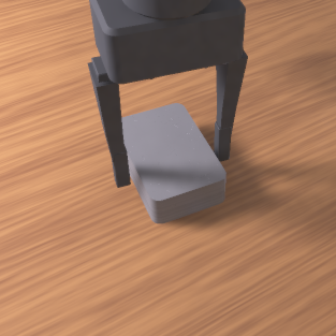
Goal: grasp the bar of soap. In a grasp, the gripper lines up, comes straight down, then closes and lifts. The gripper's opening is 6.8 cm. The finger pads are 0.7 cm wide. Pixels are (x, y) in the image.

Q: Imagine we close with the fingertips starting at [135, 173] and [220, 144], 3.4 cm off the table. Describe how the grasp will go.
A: The fingers miss it, and close on air.
